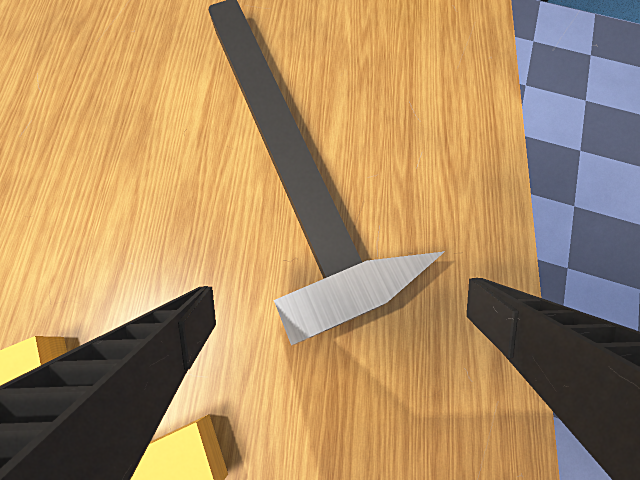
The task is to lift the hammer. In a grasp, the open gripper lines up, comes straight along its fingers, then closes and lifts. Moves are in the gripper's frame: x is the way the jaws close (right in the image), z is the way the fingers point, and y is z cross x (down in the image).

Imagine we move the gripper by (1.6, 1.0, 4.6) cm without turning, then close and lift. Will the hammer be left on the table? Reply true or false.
false

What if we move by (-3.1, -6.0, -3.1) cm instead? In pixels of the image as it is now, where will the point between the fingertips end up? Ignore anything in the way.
(236, 146)

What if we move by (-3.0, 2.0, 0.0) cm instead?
(271, 349)
